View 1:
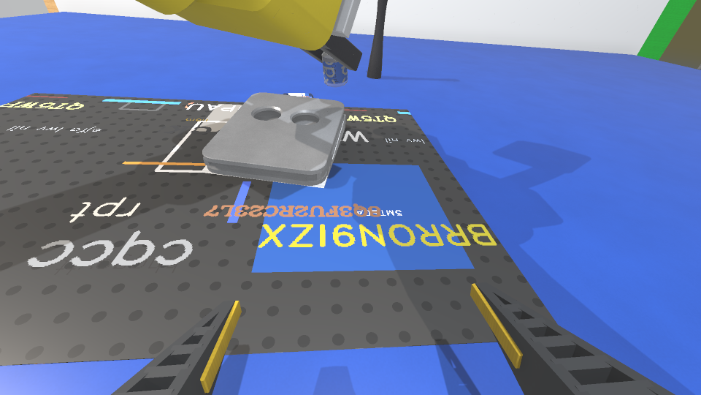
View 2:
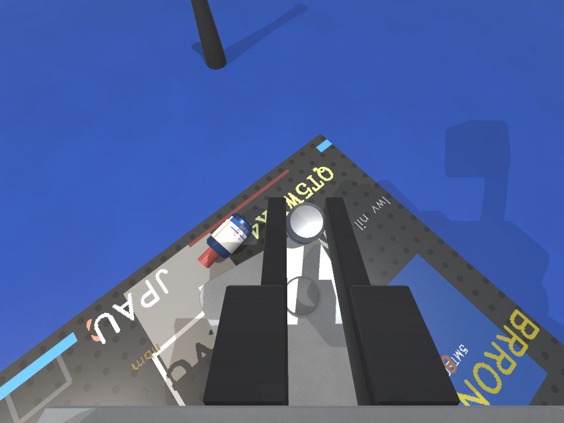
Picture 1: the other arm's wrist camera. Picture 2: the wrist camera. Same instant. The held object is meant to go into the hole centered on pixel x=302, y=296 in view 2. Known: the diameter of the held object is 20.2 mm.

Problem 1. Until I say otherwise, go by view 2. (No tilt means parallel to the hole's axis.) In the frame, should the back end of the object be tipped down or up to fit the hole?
up

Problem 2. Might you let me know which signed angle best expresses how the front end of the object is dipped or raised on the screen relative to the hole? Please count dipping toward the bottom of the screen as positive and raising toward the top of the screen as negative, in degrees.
-3.1°

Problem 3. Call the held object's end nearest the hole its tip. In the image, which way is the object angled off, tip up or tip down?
Tip up

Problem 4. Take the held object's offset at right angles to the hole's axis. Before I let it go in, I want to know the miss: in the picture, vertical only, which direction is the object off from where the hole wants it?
Up

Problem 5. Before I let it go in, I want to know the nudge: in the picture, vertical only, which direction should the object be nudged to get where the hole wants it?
Down

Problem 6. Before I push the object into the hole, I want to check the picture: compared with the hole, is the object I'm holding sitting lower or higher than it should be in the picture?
higher

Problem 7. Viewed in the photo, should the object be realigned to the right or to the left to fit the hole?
Right

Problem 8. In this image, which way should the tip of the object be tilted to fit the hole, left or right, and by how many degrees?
Left, 3.7 degrees
